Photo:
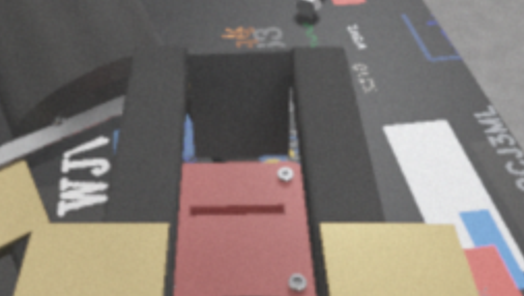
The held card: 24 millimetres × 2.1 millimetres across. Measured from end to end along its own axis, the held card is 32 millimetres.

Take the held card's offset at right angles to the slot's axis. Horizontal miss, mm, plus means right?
1.4 mm
